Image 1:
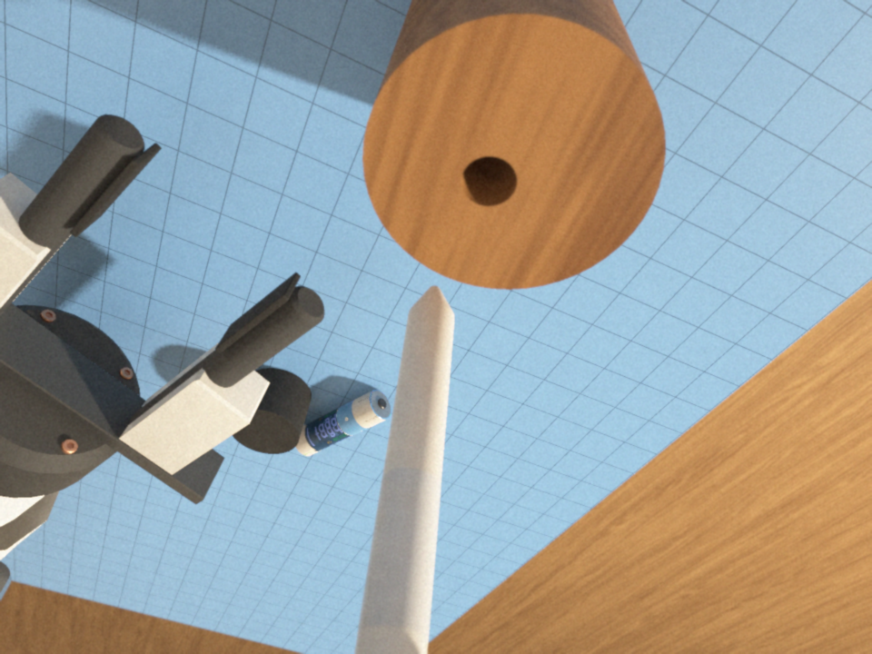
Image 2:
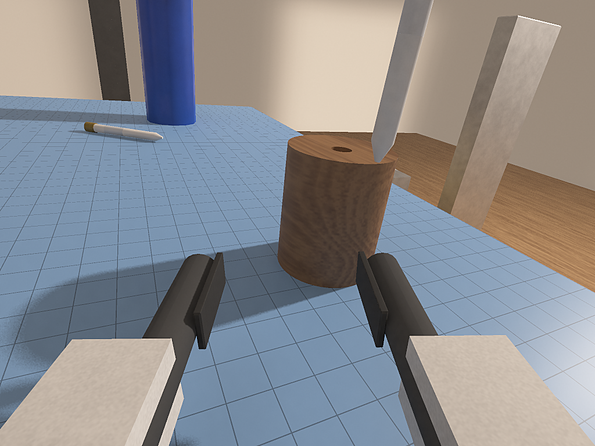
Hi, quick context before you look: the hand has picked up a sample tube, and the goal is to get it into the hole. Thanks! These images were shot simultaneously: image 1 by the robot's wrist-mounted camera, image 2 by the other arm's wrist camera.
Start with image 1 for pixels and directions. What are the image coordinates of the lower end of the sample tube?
(434, 289)

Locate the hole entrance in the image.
(488, 182)

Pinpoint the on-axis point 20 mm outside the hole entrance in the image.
(487, 236)

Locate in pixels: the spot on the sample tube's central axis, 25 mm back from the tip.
(424, 369)

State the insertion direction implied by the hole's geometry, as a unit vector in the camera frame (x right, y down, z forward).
[0.08, -0.67, 0.74]

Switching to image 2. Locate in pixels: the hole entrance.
(341, 149)

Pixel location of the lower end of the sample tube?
(377, 161)

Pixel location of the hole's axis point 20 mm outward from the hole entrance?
(347, 110)

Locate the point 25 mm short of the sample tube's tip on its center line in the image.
(391, 106)

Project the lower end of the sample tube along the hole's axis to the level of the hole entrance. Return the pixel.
(376, 166)

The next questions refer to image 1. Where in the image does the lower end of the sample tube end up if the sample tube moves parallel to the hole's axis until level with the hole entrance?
(435, 284)

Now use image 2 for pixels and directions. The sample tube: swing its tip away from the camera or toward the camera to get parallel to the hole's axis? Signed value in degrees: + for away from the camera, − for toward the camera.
-1

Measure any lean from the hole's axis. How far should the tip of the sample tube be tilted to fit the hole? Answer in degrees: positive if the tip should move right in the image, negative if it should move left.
+2°

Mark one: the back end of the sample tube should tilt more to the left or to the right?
left

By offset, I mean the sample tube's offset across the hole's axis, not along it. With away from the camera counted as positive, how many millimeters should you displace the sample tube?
23.1 mm

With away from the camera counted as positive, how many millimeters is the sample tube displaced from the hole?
-23.1 mm

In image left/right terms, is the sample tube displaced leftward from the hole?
No
